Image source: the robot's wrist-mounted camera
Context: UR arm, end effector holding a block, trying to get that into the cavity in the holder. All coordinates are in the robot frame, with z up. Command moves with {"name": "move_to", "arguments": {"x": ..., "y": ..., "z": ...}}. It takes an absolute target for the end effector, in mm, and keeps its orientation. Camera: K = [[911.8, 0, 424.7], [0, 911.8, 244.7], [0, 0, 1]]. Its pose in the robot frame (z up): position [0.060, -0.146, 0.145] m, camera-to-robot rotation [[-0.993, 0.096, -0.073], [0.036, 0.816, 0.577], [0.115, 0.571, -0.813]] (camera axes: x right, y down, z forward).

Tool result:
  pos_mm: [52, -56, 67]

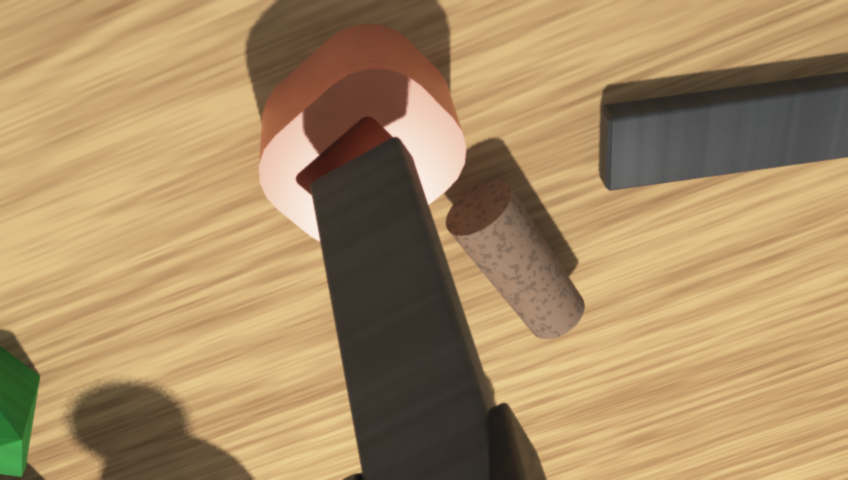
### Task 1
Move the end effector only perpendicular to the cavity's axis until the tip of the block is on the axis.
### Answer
{"name": "move_to", "arguments": {"x": 55, "y": -54, "z": 67}}
